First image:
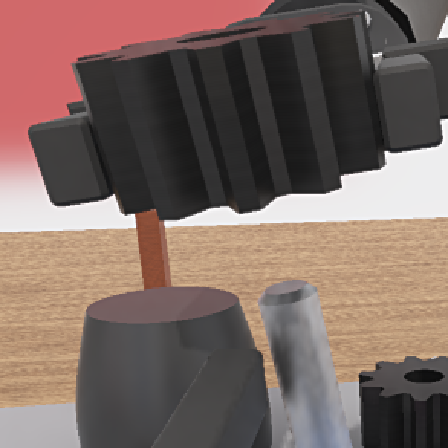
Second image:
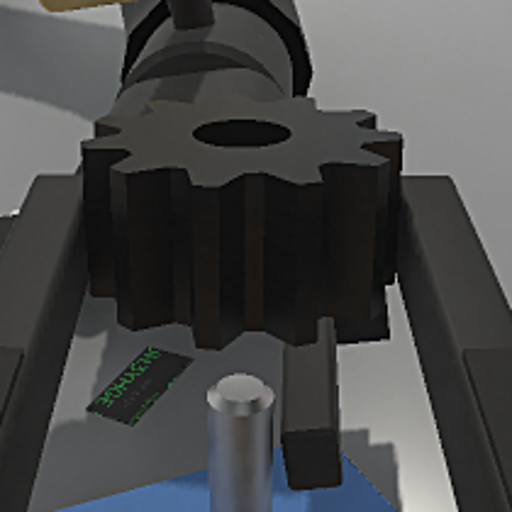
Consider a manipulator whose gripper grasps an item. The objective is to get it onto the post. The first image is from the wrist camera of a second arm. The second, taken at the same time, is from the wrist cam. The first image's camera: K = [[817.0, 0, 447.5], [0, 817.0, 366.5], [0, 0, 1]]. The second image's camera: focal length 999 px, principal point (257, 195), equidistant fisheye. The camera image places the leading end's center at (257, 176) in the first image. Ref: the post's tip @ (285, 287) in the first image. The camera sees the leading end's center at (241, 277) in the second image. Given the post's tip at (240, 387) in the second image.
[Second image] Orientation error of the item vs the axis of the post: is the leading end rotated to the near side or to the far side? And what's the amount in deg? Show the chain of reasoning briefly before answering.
Leading end at (241, 277)
20 mm back along its center line: (241, 142)
If it were straight, that would be at (242, 145)
The difference has a component of 3.6 px to the far side
At about 2.68 px/mm, that's 3.6 / 2.68 = 1.3 mm
Its rear end leans asin(1.3 / 20) = 4° that way, so its leading end points to the near side
So: 4 degrees to the near side
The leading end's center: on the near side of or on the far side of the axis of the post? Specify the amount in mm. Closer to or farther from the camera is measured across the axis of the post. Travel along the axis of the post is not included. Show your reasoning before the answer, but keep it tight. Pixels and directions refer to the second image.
The second image: leading end at (241, 277), post at (240, 387)
The first image: leading end at (257, 176), post at (285, 287)
Let g be the gap along the axis, d the offset away from the second image's camera, and s the offset to the right in the second image
s ≈ 0.2 mm
In the second image it looks 15.7 mm out along the axis: 0.82 g + 0.58 d = 15.7
In the first image it looks 18.1 mm out along the axis: 0.96 g - 0.27 d + 0.05 s = 18.1
Solving: g = 18.9 mm, d = 0.3 mm
So: 0.3 mm to the far side
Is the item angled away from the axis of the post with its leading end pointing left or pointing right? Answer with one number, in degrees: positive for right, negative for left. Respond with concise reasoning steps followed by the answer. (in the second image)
Leading end at (241, 277)
20 mm back along its center line: (241, 142)
If it were straight, that would be at (242, 145)
The difference has a component of 0.5 px left
At about 7.45 px/mm, that's 0.5 / 7.45 = 0.1 mm
Its rear end leans asin(0.1 / 20) = 0° that way
So: 0
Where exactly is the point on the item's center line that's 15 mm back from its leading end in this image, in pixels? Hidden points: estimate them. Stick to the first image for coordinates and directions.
(233, 78)
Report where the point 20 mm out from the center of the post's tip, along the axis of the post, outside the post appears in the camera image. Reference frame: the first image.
(257, 168)
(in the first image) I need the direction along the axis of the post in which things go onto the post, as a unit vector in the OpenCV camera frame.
[0.15, 0.91, 0.40]
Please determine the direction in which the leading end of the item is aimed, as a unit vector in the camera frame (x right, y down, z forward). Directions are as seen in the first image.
[0.14, 0.88, 0.46]
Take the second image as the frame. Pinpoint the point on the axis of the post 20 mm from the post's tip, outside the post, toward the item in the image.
(240, 271)
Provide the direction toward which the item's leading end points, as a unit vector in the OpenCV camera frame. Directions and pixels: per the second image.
[-0.01, 0.94, 0.35]
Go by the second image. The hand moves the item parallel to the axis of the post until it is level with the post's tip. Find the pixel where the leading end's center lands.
(241, 386)
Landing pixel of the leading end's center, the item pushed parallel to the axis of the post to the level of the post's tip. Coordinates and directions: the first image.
(284, 287)
